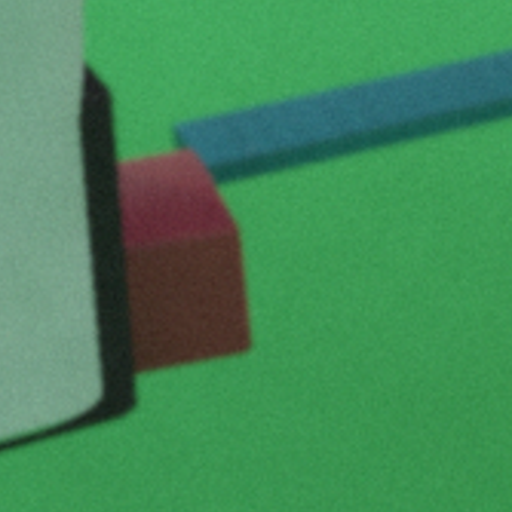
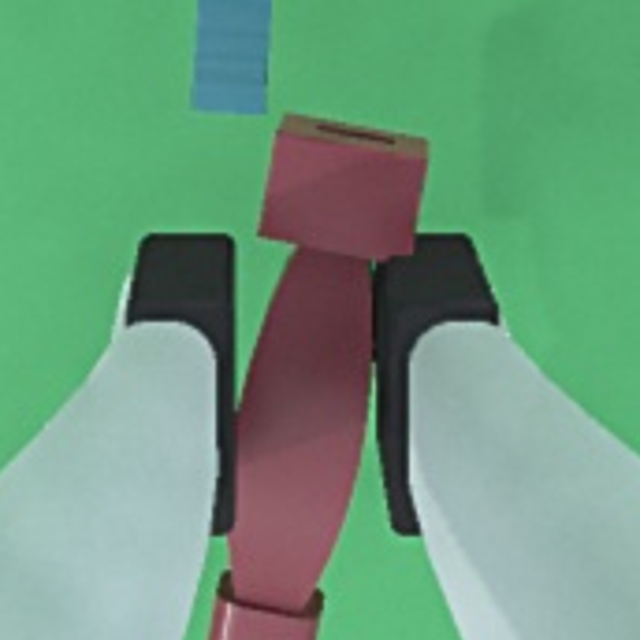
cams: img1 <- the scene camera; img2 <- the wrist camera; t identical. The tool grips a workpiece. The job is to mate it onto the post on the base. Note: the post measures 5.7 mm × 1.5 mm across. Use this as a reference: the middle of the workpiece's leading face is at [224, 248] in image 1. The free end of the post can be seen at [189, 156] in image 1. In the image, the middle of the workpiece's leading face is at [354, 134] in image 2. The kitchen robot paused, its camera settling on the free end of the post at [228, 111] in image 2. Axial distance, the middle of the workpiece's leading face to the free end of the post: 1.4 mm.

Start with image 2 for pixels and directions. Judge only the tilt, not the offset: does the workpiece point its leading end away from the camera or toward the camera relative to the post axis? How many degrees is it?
0 degrees

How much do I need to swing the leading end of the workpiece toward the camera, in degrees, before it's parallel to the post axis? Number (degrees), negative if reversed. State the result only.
0

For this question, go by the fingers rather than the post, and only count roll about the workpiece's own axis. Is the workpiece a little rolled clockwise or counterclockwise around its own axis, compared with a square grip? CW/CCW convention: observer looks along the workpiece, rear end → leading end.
Counterclockwise

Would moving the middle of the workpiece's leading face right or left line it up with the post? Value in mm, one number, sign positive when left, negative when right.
10

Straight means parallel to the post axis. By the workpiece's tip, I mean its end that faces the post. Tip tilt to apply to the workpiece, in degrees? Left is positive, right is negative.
+6°

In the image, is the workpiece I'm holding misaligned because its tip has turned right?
Yes

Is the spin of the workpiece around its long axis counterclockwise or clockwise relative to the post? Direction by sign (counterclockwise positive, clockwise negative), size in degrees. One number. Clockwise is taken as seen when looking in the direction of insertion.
6

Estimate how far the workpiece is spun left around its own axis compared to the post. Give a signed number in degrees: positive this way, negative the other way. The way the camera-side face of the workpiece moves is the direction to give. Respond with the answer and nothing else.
6

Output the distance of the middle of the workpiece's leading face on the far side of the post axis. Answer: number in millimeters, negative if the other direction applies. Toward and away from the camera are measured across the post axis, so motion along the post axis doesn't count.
1
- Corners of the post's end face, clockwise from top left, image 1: [171, 122], [204, 166], [206, 190], [173, 146]
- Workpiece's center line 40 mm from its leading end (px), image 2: [266, 615]
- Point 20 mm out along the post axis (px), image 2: [213, 361]
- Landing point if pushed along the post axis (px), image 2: [355, 117]
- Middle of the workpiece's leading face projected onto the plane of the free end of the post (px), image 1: [248, 242]

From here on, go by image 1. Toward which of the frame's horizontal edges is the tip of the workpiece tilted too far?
Toward the bottom edge

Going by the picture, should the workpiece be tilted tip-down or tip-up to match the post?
tip-up
